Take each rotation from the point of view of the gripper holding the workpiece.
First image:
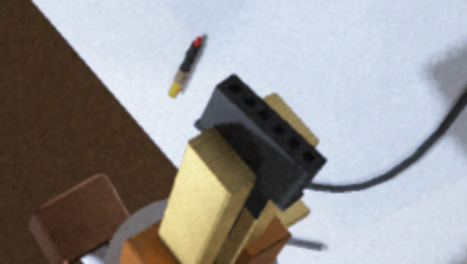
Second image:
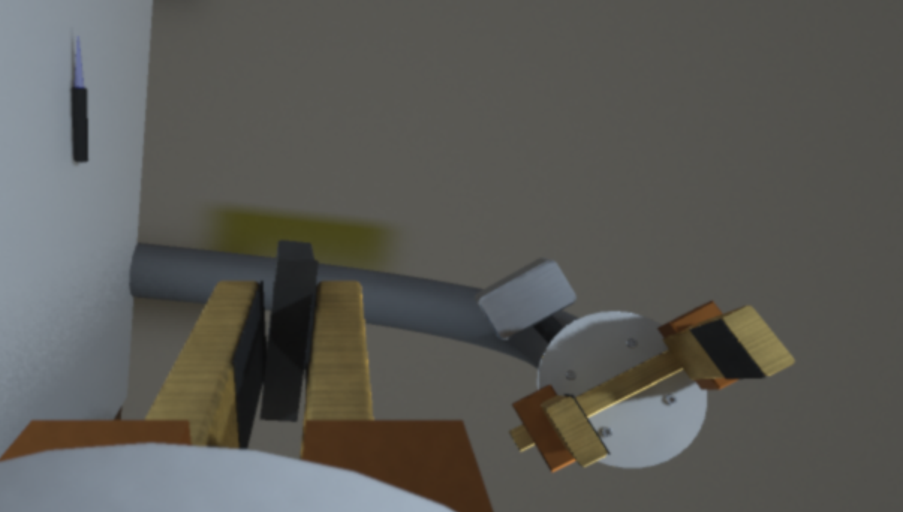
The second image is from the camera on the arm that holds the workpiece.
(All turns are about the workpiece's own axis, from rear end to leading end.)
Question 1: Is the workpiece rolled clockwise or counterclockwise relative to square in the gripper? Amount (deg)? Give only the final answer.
clockwise, 8 degrees

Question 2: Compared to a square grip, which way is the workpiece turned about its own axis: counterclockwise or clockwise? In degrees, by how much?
clockwise, 8 degrees

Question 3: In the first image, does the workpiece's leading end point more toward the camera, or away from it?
toward

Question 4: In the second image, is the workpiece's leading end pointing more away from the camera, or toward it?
away
